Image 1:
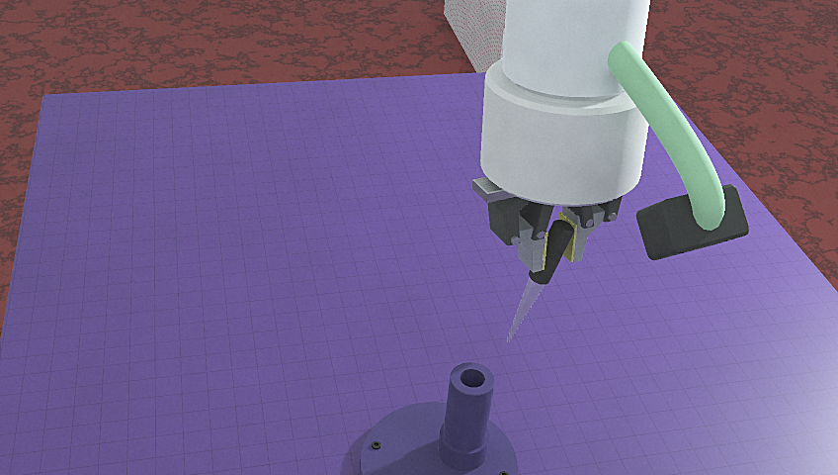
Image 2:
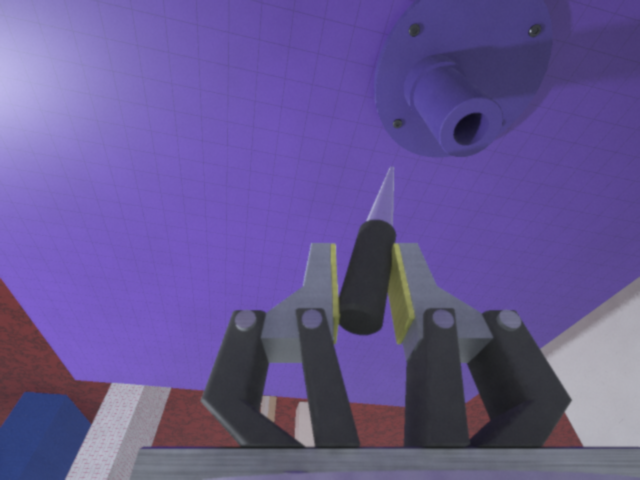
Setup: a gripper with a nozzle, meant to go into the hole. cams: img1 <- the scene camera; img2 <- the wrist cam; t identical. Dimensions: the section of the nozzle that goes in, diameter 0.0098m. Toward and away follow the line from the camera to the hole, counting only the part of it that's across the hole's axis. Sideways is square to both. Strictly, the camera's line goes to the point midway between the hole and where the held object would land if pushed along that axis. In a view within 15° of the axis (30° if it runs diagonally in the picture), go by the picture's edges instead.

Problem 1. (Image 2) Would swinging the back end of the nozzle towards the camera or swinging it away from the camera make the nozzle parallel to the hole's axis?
Away

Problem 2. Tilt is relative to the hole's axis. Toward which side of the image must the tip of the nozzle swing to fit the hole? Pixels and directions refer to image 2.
Left

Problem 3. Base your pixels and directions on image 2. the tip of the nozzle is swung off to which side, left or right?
right
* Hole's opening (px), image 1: [472, 378]
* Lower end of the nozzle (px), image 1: [507, 341]
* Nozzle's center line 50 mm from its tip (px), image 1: [541, 272]
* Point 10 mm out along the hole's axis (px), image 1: [474, 365]
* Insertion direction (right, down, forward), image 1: [-0.06, 0.79, 0.61]
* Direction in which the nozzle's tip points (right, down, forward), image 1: [-0.32, 0.81, 0.50]
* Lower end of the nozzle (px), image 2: [391, 168]
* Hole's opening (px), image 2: [470, 129]
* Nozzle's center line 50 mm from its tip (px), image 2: [375, 241]
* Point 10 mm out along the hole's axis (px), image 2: [480, 140]
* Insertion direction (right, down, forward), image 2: [0.00, -0.67, 0.74]
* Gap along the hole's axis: 3.5 mm
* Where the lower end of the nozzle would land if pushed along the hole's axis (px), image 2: [390, 164]
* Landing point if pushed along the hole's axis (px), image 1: [507, 345]

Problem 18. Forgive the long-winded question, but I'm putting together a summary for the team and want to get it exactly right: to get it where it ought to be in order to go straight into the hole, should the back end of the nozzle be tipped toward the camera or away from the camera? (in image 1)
Toward

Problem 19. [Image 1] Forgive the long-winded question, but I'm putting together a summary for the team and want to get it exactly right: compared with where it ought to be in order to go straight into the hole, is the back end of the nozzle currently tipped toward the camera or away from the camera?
Away
